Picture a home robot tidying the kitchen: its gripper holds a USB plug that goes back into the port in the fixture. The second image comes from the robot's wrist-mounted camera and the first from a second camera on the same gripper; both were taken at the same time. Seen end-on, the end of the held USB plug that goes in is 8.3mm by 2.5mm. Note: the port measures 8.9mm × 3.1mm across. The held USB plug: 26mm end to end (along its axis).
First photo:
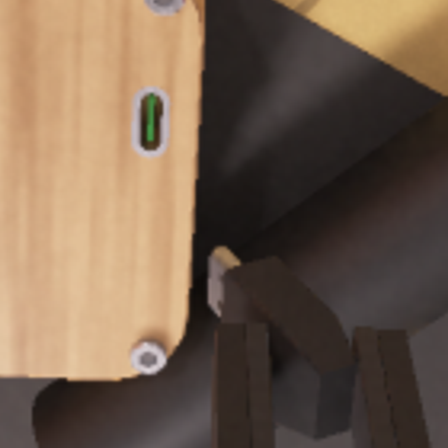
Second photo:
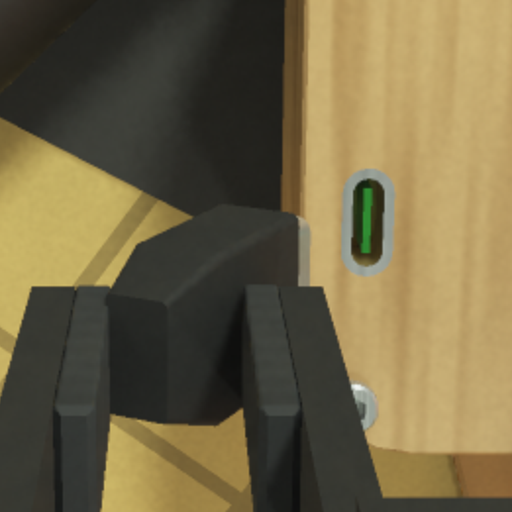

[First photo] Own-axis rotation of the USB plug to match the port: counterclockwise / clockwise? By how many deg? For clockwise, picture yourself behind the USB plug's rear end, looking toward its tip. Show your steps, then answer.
Across its tip, its midline runs from (207, 277) to (226, 273)
Matched to the port, that would run from (207, 277) to (226, 273)
So it's rolled about 0°
So: 0 degrees

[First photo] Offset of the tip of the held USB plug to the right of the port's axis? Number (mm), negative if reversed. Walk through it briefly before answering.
Tip at (216, 275), port at (150, 122)
Gap along the axis ≈ 30.4 mm
Pushed straight in, it lands at (215, 153)
Its miss has a component of 65.5 px right
Scale that way ≈ 7.3 px/mm
Offset = 65.5 / 7.3 = 9.0 mm
So: 9.0

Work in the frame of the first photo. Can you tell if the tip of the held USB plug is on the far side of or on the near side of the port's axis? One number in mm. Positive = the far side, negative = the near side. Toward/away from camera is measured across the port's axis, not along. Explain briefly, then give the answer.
The first photo: tip at (216, 275), port at (150, 122)
The second photo: tip at (296, 265), port at (367, 222)
Let g be the gap along the axis, d the offset away from the first photo's camera, and s the offset to the right in the first photo
s ≈ 9.0 mm
In the first photo it looks 17.6 mm out along the axis: 0.46 g + 0.89 d - 0.04 s = 17.6
In the second photo it looks 0.9 mm out along the axis: 0.27 g - 0.89 d - 0.37 s = 0.9
Solving: g = 30.4 mm, d = 4.5 mm
So: 4.5
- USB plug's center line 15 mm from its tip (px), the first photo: (281, 344)
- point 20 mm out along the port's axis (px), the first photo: (145, 196)
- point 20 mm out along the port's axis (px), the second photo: (392, 280)
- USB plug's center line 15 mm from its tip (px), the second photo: (211, 314)
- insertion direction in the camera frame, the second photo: [0.00, -0.29, 0.96]
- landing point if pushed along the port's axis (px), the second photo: (275, 179)
